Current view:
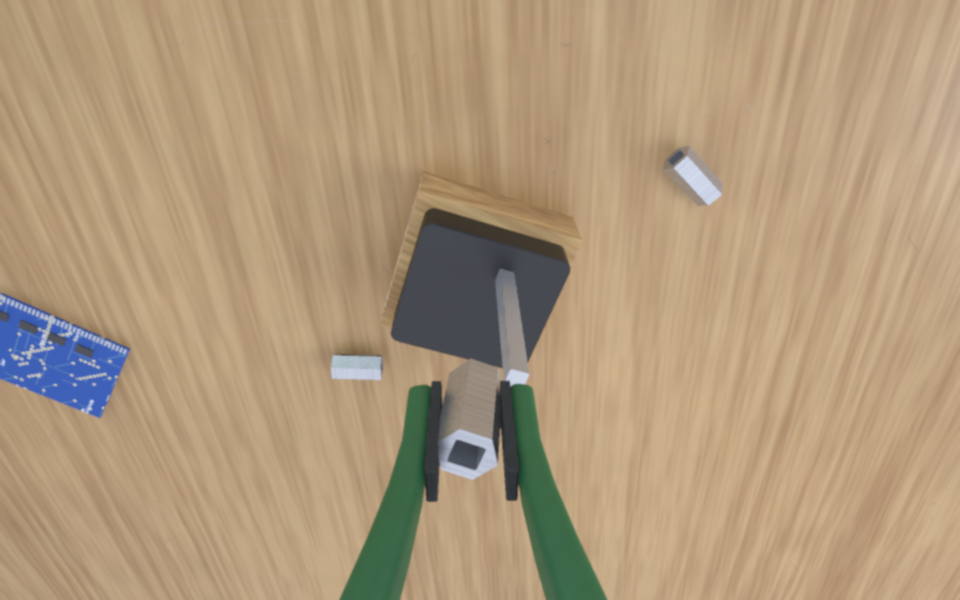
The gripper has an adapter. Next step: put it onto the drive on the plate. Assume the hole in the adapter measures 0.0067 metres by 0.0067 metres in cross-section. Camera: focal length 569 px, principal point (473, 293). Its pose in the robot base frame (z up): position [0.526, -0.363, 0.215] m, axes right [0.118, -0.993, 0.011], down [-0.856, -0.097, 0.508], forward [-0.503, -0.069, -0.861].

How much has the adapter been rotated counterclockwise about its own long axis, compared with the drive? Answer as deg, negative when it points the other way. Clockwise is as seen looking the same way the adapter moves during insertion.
-1
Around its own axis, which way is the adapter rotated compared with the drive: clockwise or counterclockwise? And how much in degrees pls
Clockwise, 1 degree
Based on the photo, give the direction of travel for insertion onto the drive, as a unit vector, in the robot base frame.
[0.00, 0.00, -1.00]
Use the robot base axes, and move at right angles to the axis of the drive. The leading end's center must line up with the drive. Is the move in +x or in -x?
-x
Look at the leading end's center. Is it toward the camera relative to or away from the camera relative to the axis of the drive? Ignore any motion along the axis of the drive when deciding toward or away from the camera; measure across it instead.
Toward
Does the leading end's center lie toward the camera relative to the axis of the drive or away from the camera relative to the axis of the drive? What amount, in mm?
Toward, 24 mm
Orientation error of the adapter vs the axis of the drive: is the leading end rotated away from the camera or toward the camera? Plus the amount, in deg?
Away, 3 degrees
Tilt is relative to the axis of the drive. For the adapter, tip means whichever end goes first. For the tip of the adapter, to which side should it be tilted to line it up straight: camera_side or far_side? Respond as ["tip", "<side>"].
["tip", "camera_side"]
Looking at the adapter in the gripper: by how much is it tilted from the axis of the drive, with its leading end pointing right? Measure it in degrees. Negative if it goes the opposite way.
5
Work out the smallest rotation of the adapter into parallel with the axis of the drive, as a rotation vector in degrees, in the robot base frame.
[6, -2, 0]
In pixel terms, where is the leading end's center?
(476, 381)
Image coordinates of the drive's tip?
(516, 379)
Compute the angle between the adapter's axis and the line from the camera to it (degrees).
37 degrees
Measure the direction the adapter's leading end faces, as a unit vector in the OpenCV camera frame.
[0.09, -0.47, 0.88]
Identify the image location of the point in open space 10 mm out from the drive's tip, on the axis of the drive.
(519, 400)
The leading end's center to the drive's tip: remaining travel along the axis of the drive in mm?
30 mm
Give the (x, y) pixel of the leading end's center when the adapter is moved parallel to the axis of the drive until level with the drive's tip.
(474, 316)
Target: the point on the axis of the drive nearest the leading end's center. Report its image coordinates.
(524, 448)
